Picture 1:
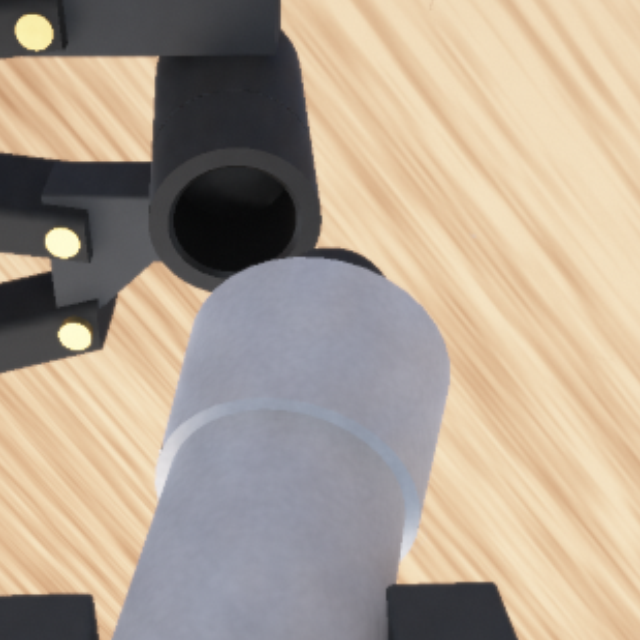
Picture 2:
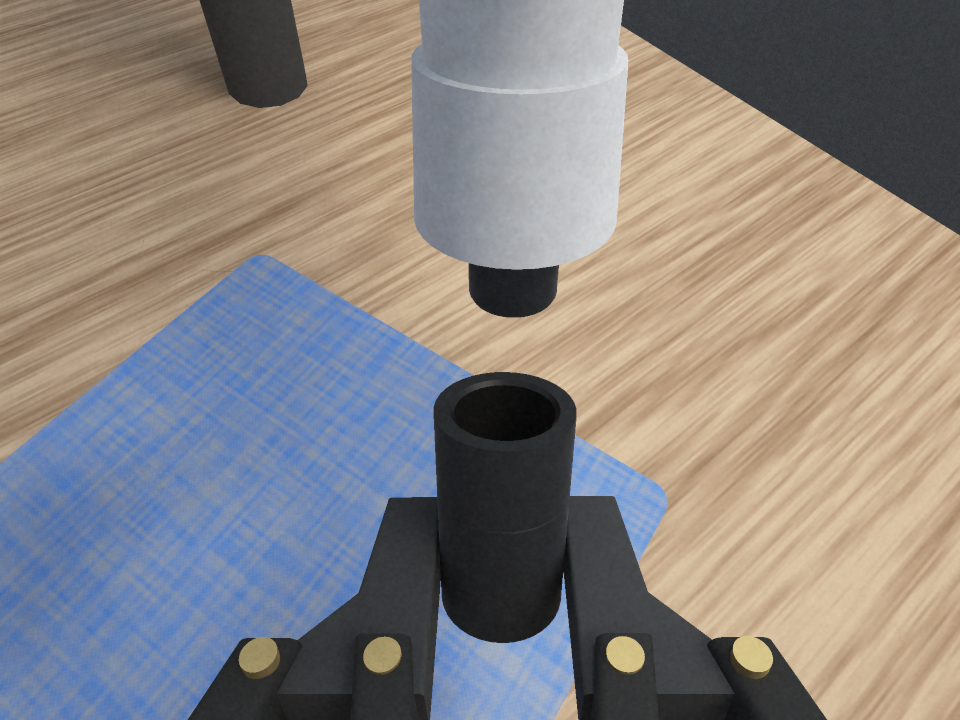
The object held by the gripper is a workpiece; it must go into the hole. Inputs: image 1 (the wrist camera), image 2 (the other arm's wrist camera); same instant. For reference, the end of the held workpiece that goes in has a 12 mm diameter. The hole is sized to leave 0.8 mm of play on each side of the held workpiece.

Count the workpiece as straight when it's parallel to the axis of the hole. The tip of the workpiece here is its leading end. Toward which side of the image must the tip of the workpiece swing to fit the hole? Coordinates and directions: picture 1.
Left
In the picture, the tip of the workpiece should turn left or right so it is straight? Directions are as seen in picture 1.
left
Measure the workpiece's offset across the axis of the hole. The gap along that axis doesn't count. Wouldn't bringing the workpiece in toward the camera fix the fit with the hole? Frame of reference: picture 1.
Yes
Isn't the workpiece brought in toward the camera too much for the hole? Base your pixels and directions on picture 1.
No
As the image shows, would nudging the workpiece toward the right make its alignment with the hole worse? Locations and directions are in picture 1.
Yes
